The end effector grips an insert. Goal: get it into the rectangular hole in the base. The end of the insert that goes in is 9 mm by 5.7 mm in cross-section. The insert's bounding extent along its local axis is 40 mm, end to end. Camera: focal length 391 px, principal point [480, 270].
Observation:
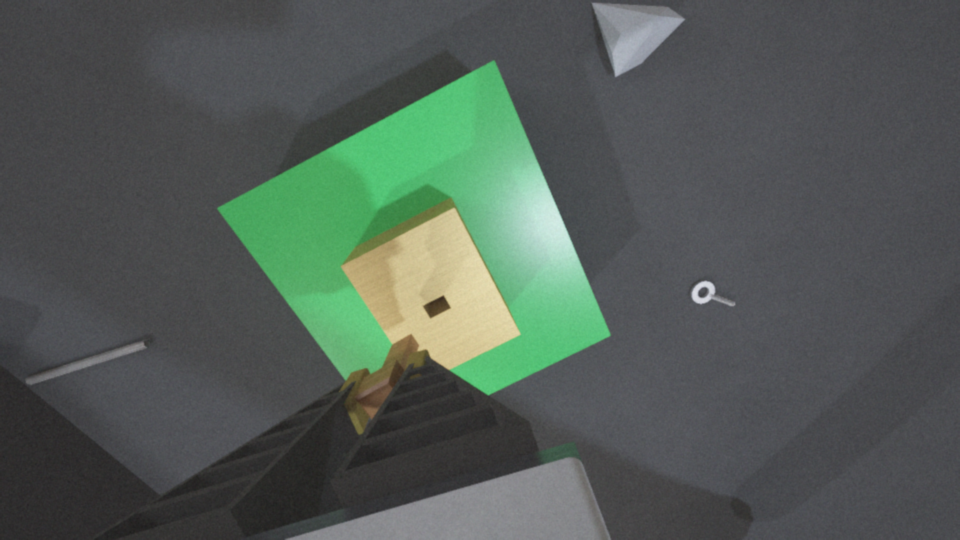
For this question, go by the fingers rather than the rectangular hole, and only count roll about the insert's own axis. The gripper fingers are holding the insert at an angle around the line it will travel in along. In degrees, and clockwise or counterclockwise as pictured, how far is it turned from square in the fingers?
12.7 degrees, counterclockwise
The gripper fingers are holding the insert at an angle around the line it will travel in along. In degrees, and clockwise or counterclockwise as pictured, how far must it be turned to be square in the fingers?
12.7 degrees, clockwise
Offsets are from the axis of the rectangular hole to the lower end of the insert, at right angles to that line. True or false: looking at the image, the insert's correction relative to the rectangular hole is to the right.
True
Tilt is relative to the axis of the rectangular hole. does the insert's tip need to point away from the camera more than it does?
no
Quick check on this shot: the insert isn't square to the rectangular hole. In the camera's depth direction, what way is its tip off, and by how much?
Away from the camera, 2.9°
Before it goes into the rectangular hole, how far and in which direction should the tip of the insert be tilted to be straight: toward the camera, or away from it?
2.9° toward the camera
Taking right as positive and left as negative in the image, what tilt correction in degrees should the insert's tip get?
-5.4°
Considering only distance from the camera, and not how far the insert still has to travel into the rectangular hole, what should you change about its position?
Move it closer to the camera
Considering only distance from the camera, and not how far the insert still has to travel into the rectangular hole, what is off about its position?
It is too far from the camera
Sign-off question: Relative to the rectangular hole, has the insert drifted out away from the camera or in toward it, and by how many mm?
Out away from the camera, 9.7 mm
